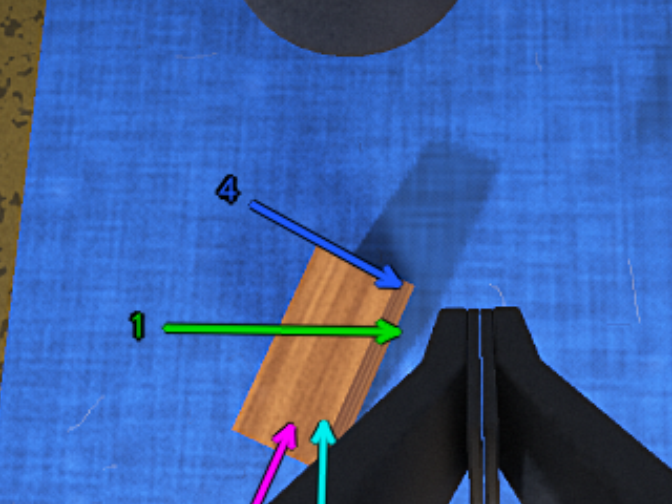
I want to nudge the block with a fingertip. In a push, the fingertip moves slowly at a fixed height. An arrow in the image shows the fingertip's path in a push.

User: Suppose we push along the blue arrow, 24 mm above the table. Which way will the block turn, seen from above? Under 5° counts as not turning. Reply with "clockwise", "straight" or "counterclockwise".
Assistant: clockwise
